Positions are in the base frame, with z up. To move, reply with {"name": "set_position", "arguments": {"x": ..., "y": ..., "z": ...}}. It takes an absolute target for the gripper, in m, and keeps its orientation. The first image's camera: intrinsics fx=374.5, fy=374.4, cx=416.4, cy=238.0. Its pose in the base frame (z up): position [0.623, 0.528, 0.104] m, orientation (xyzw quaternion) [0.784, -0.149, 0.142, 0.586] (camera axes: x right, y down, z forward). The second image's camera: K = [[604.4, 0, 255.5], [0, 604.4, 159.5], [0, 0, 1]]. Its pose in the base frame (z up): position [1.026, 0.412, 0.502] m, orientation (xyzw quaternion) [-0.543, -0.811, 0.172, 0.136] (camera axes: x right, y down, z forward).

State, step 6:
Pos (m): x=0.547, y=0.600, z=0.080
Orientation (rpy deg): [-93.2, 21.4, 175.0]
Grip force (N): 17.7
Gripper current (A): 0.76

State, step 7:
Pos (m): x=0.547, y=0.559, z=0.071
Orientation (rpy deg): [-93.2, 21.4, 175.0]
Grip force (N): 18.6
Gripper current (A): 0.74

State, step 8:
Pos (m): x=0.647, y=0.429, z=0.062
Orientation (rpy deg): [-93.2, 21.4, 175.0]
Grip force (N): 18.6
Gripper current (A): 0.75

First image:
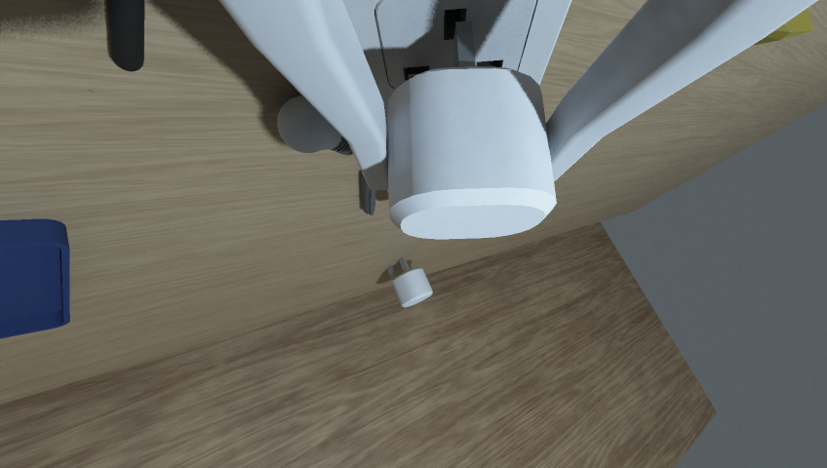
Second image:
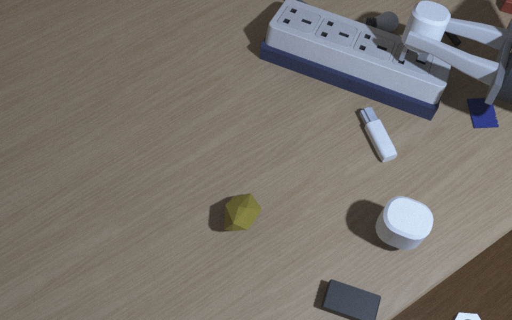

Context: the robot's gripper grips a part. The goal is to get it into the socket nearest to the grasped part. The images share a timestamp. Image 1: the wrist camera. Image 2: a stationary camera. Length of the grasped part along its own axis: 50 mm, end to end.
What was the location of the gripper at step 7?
x=0.547, y=0.559, z=0.071
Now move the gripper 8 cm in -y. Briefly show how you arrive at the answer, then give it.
Now at x=0.647, y=0.429, z=0.062
Move by x=0.000, y=-0.080, z=0.000
x: 0.647 + 0.000 = 0.647
y: 0.429 - 0.080 = 0.349
z: 0.062 + 0.000 = 0.062
Final answer: {"name": "set_position", "arguments": {"x": 0.647, "y": 0.349, "z": 0.062}}
